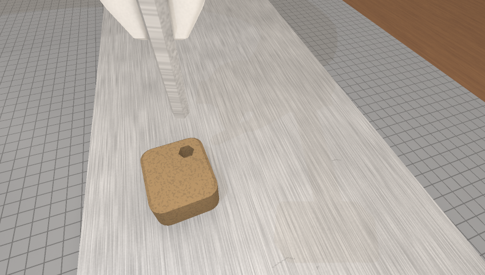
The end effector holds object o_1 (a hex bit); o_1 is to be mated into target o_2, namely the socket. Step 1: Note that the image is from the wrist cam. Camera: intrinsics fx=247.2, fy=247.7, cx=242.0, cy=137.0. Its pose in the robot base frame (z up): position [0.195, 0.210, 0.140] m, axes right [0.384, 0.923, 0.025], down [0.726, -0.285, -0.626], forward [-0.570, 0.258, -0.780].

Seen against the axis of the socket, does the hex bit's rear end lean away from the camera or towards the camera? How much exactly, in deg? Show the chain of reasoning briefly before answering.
If it were straight, the hex bit would be seen about 46° from end-on
It's seen about 33° from end-on
Its rear end leans 46 - 33 = 13° towards the camera, so its tip points away from the camera
=> Towards, 13°
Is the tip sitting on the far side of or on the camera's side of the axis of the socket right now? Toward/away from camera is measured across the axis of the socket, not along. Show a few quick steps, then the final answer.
Tip at (180, 112), socket at (186, 151)
Gap along the axis ≈ 29.0 mm
Pushed straight in, it lands at (189, 146)
Its miss has a component of 3.9 px away from the camera
Scale that way ≈ 1.33 px/mm
Offset = 3.9 / 1.33 = 2.9 mm
=> Far side
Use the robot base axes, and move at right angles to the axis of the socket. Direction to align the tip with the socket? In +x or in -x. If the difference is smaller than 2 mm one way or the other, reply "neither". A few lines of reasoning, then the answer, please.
Move right ≈ -2.3 mm, along [0.07, 1.00, 0.00]
Move away from the camera ≈ -2.9 mm, along [-1.00, 0.07, 0.00]
x: -2.3 × 0.07 + -2.9 × -1.0 = 2.7 mm
=> +x
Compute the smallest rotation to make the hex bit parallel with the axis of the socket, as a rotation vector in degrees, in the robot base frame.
[-2, -12, 0]
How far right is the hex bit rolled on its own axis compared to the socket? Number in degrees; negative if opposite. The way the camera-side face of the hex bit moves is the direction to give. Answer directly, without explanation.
-23
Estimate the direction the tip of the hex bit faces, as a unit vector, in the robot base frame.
[-0.21, 0.03, -0.98]
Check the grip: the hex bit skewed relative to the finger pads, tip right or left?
Left
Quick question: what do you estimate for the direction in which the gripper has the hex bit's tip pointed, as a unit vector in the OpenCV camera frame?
[-0.08, 0.45, 0.89]
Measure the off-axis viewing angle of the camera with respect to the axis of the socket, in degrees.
37°
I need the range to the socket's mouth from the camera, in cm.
15.0 cm
